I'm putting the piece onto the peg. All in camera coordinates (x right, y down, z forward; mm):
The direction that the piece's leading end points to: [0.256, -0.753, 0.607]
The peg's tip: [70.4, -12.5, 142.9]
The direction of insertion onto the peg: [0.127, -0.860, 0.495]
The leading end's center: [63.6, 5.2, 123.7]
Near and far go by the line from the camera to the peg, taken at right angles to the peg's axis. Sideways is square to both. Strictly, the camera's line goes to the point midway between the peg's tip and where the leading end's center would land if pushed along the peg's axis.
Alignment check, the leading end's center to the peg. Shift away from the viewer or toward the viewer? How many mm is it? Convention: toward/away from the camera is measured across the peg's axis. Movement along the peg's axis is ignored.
9 mm away
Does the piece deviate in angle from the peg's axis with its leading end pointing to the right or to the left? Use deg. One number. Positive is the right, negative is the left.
+3
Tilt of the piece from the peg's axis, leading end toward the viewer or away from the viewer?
Away
